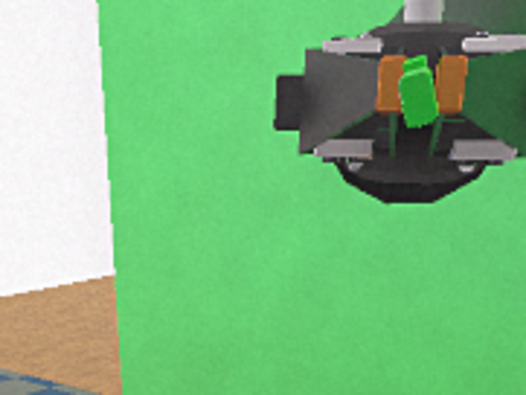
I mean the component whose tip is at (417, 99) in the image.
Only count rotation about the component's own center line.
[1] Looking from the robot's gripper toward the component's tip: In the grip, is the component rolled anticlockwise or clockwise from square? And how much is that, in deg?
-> clockwise, 16.2 deg
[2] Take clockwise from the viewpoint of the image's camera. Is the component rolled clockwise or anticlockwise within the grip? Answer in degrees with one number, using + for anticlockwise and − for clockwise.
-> 16.2
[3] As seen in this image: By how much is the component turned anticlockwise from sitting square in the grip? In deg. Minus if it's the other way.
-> 16.2
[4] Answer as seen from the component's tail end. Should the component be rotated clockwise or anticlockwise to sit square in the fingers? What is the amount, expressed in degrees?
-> anticlockwise, 16.2 deg
